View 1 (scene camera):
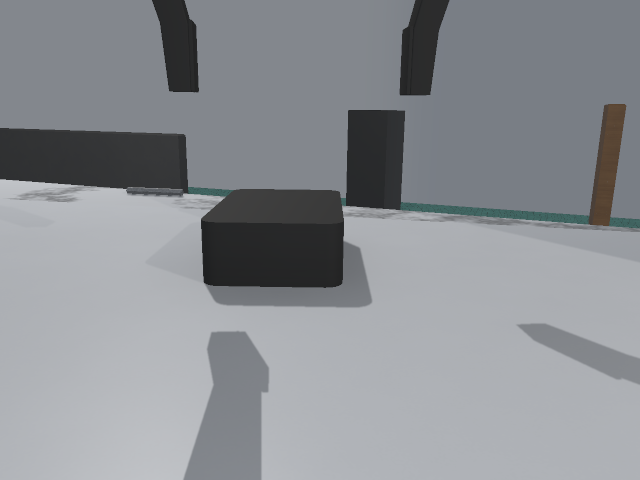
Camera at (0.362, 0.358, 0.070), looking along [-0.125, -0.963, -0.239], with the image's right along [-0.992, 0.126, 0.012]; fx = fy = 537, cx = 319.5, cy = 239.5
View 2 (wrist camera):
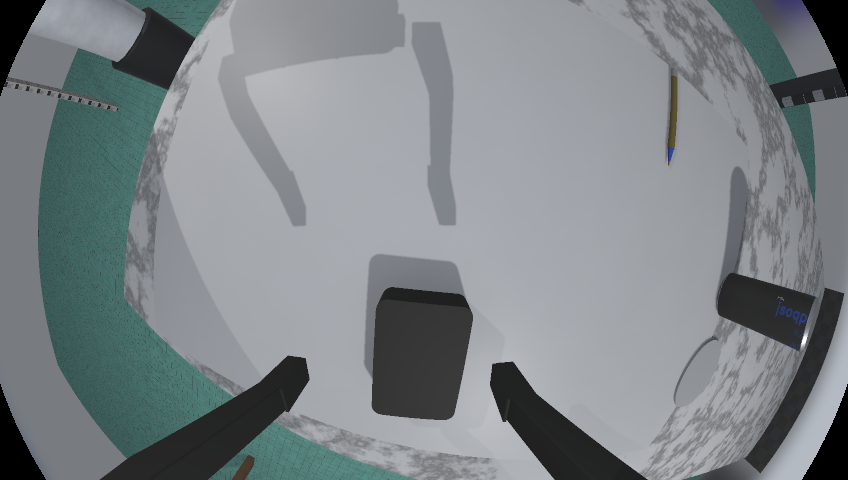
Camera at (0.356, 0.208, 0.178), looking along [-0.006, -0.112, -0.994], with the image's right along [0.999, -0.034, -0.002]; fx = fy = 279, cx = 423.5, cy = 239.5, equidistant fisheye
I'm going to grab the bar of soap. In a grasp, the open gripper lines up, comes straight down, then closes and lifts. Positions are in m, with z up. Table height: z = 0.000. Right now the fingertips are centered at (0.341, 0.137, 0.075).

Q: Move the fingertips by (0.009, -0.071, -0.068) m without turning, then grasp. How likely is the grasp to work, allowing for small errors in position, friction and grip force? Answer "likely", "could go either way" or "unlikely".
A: could go either way

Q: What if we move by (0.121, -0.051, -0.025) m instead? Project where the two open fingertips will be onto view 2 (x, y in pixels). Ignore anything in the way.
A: (538, 407) and (636, 383)

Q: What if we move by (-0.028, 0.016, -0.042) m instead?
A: (287, 305) and (424, 311)

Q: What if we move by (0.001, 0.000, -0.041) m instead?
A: (334, 332) and (476, 335)
